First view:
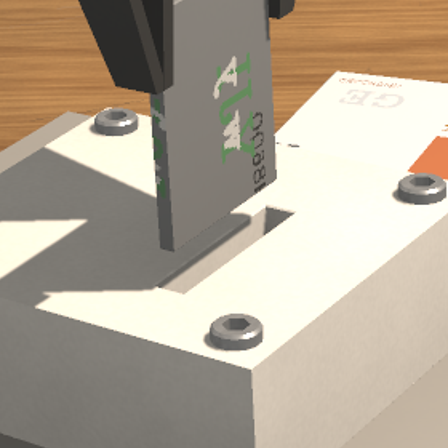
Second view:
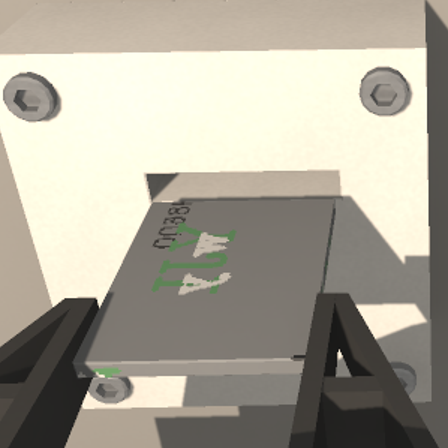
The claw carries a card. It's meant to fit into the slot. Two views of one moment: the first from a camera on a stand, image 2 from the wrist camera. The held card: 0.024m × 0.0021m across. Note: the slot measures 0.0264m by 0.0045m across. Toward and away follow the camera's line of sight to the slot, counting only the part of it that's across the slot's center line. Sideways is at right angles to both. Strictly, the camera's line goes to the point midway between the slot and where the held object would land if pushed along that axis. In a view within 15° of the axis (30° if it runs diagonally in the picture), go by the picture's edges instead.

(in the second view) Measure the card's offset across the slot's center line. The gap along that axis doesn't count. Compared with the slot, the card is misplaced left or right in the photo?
Right

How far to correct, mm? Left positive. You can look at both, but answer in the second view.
0.8 mm

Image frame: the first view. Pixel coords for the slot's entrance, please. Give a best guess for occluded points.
(226, 247)

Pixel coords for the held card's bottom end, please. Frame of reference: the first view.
(220, 214)

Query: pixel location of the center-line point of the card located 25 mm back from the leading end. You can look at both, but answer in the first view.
(209, 32)

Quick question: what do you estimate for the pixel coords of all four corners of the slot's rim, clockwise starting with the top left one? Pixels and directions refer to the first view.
(153, 285), (265, 205), (294, 211), (183, 293)

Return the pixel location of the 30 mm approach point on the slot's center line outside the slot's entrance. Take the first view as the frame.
(214, 31)

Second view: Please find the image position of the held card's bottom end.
(244, 206)

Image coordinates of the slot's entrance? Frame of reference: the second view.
(244, 187)

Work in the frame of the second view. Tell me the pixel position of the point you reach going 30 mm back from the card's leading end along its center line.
(196, 356)

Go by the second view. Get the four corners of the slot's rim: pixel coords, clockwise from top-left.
(145, 174), (339, 171), (341, 199), (151, 202)

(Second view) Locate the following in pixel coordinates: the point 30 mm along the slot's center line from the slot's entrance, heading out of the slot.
(198, 324)

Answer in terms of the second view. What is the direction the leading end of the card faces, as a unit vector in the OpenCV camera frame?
[-0.02, -0.53, 0.85]

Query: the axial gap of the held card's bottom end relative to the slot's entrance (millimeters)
5.2 mm

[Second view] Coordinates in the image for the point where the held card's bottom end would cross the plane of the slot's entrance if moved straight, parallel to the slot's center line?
(250, 187)

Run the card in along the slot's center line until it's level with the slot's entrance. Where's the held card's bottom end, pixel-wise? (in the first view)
(222, 250)
